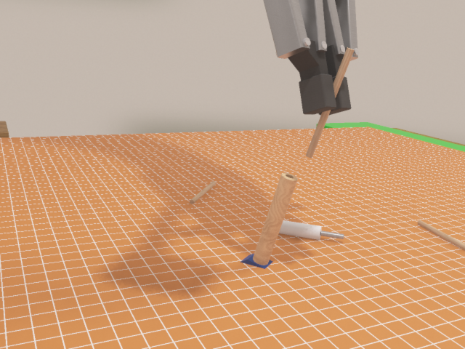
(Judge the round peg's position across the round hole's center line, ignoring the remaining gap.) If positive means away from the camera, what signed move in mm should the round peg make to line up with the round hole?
+3.1 mm
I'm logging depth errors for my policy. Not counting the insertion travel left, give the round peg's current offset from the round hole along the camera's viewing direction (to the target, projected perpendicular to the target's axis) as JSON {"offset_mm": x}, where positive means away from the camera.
{"offset_mm": -3.1}
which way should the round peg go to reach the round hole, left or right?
left
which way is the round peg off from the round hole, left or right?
right
